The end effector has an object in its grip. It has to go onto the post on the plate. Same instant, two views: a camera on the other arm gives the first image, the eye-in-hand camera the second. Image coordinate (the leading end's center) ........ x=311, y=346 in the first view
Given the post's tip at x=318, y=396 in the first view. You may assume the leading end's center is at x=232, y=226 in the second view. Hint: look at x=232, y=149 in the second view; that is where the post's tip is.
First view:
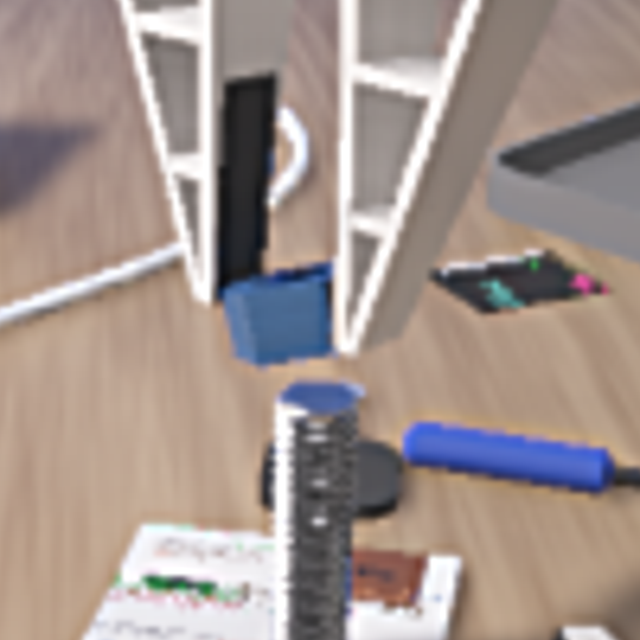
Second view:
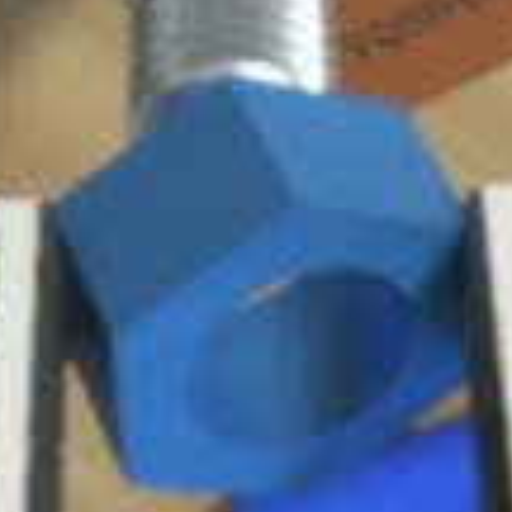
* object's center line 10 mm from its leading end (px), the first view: x=296, y=276
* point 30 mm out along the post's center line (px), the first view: x=322, y=195
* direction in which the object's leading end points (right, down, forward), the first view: [0.23, 0.93, 0.30]
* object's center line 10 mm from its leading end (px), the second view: x=300, y=357
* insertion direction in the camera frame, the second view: [-0.07, -0.66, 0.75]
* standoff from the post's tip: 8 mm
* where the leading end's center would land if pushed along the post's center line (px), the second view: x=230, y=125
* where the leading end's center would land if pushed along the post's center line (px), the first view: x=310, y=400
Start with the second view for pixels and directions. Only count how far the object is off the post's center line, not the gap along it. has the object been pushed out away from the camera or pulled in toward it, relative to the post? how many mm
pulled in toward the camera, 2 mm
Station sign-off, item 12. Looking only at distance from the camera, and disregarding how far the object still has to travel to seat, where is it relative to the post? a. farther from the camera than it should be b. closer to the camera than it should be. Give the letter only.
b
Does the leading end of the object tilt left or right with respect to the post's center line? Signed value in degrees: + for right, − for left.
-19
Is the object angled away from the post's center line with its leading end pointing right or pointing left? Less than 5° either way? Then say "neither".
left
